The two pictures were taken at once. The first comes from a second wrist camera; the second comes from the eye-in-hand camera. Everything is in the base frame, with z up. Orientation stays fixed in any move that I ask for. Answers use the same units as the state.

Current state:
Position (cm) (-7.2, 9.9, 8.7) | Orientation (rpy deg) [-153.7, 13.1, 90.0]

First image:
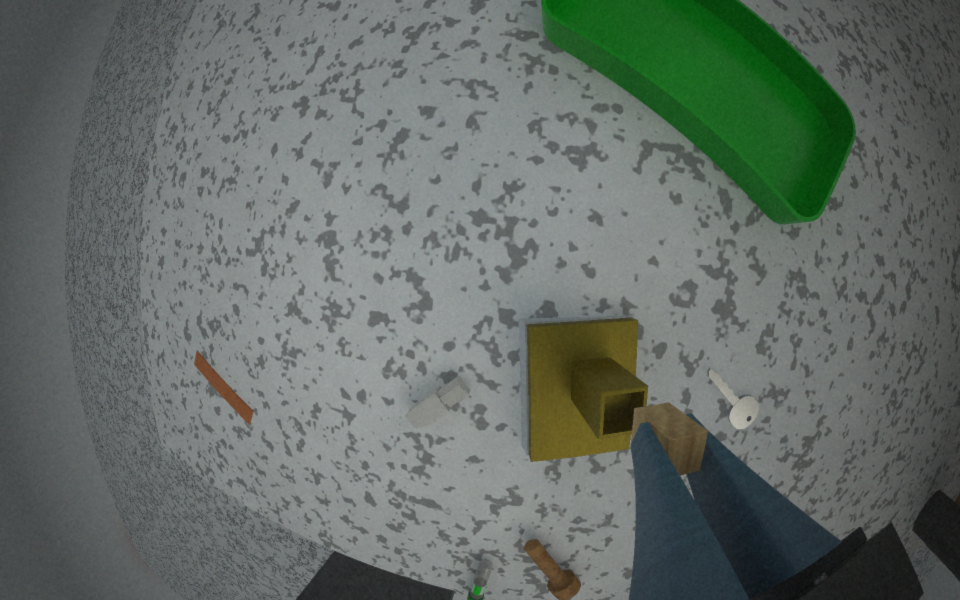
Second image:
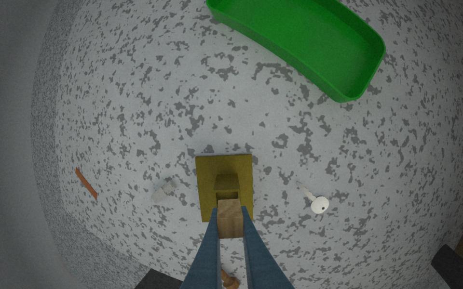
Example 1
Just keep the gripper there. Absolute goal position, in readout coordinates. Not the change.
(-7.2, 9.9, 8.7)
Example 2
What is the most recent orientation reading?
[-153.7, 13.1, 90.0]
